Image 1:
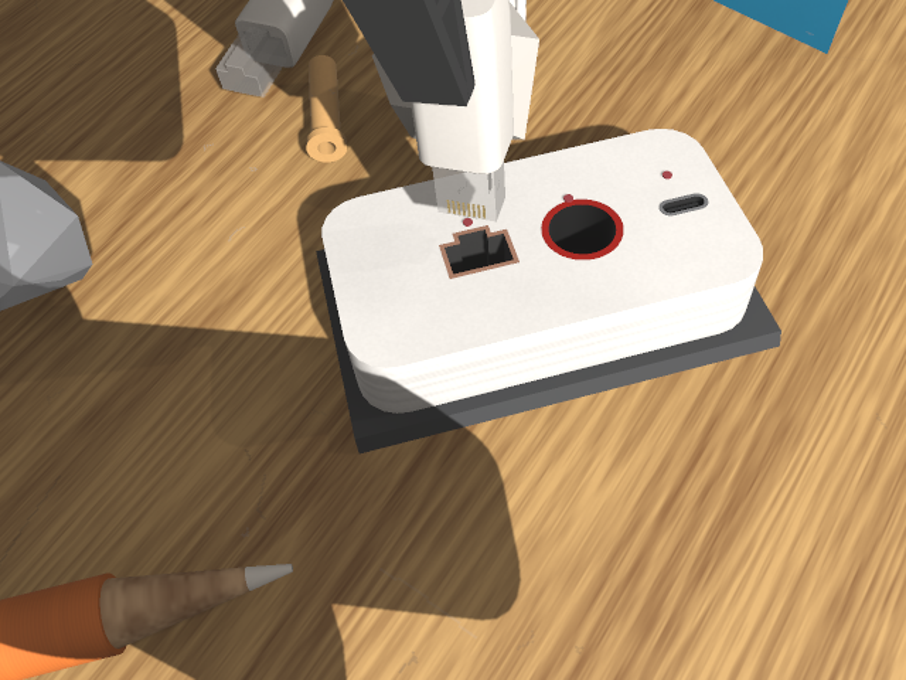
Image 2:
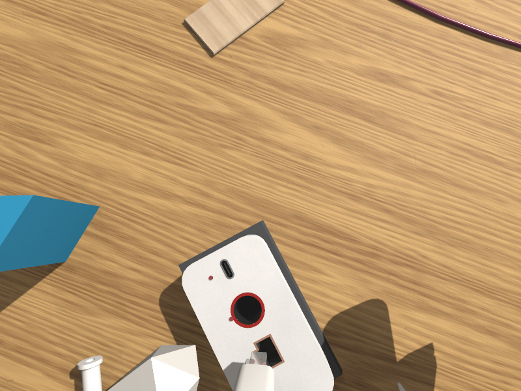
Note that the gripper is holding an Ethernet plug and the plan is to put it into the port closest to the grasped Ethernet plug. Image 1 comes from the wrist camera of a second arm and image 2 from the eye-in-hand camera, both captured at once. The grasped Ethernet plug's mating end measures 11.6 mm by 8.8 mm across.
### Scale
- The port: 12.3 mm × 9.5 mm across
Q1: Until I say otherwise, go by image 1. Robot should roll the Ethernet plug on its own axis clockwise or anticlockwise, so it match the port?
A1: anticlockwise
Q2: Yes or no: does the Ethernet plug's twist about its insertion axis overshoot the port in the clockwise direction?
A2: Yes
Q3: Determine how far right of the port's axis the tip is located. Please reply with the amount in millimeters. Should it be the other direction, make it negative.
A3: -0.6
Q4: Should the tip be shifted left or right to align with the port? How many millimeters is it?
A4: right, 0.6 mm
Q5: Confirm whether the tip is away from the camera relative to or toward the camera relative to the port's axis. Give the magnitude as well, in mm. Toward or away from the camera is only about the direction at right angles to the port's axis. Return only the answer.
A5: away, 4.8 mm
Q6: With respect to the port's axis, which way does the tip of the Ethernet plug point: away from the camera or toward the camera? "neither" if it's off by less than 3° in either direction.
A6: neither
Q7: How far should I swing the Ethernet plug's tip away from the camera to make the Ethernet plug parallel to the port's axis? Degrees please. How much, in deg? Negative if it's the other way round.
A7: +1
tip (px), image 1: (472, 205)
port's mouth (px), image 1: (478, 253)
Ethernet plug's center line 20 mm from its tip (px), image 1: (464, 123)
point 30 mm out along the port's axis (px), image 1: (469, 137)
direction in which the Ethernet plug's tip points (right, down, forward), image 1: [0.08, 0.59, 0.80]
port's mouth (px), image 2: (269, 352)
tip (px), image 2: (258, 365)
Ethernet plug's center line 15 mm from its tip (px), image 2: (256, 384)
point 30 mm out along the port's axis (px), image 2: (267, 388)
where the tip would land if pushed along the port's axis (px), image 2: (259, 356)
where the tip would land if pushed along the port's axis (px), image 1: (474, 235)
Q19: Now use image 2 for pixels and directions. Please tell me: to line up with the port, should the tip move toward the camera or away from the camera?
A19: toward
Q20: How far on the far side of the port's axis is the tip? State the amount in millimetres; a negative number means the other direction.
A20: +2.2
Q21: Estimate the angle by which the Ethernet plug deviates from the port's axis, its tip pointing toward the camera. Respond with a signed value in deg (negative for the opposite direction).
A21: +1
